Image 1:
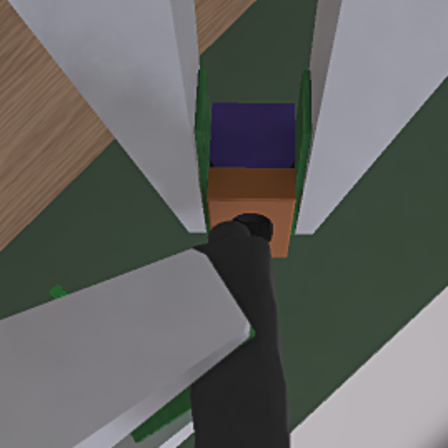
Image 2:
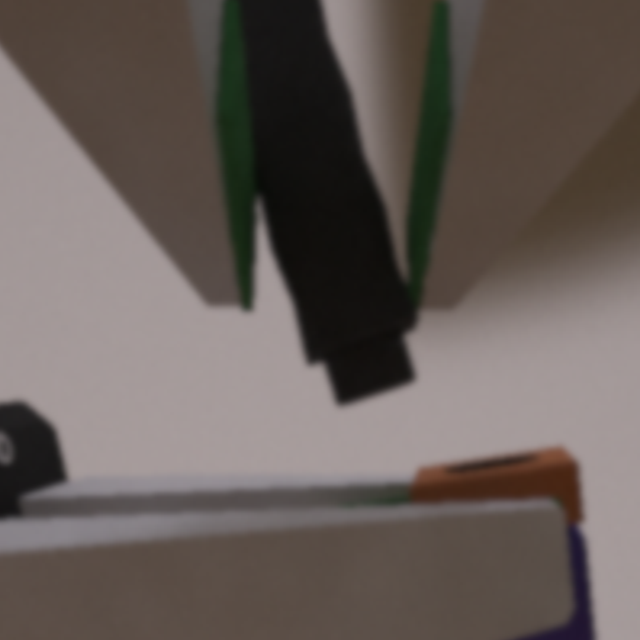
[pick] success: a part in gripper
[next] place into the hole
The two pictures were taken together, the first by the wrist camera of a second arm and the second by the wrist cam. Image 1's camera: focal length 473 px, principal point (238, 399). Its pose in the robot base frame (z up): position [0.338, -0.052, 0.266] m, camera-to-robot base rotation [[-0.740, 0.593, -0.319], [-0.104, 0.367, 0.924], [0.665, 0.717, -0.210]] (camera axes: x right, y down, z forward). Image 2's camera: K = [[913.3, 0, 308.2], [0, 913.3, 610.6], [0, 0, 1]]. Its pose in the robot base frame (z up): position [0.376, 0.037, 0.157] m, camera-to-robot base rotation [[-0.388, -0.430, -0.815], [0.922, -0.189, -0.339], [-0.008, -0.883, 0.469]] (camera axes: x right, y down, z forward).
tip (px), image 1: (230, 241)
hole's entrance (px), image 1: (250, 231)
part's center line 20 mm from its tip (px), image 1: (237, 341)
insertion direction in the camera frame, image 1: [0.03, -0.96, 0.27]
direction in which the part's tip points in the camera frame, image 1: [-0.06, -0.90, 0.42]
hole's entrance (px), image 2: (490, 463)
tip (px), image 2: (377, 393)
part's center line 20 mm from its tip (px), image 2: (324, 221)
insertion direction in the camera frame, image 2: [0.17, 0.95, 0.25]
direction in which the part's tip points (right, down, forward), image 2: [0.31, 0.94, 0.12]
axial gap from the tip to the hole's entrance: 0.010 m
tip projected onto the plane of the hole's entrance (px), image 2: (390, 482)
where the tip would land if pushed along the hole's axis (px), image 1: (232, 190)
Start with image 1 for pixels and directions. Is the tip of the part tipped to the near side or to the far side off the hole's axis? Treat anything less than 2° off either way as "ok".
far side
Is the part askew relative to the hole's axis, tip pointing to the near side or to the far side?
far side
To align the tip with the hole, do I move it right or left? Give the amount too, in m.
right, 0.004 m
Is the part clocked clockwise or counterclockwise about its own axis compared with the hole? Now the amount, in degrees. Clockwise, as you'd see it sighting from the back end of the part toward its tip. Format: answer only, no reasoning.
counterclockwise, 8.5°
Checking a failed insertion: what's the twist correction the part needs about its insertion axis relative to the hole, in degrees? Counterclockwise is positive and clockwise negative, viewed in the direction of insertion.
-8.5°
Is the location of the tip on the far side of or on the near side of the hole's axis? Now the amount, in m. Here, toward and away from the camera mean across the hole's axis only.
near side, 0.012 m
